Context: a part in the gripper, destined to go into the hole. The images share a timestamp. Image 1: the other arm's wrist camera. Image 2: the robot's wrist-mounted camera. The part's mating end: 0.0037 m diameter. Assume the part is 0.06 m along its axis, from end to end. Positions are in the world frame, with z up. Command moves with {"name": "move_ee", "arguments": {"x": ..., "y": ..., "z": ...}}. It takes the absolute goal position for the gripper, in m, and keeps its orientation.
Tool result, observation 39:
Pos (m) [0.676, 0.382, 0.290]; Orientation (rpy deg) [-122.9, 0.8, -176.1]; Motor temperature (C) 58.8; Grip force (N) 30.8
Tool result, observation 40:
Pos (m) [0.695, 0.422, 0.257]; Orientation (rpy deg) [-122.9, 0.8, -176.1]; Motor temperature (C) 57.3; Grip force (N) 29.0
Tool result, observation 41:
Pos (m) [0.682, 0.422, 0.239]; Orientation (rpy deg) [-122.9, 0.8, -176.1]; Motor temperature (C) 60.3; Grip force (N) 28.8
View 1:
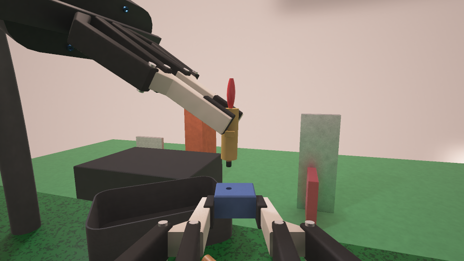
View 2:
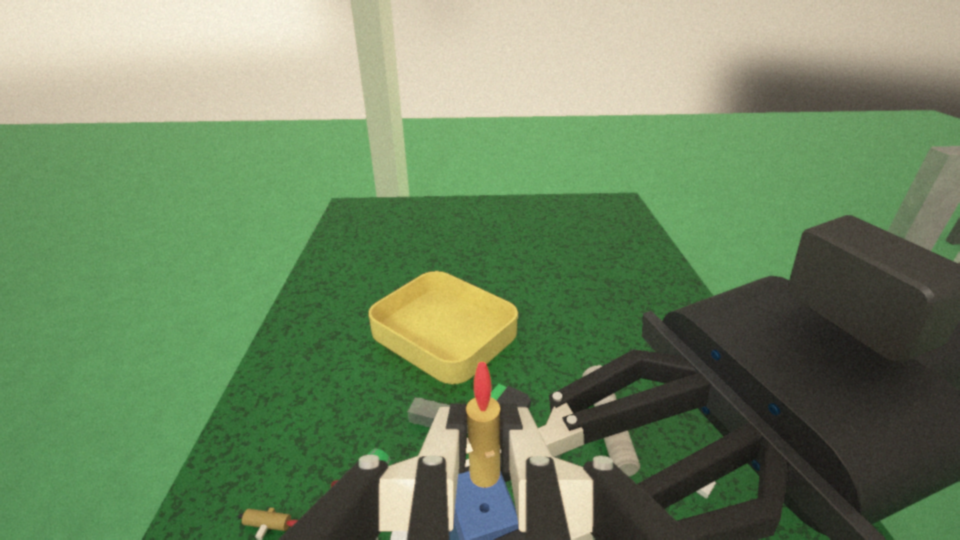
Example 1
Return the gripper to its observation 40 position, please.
{"name": "move_ee", "arguments": {"x": 0.695, "y": 0.422, "z": 0.257}}
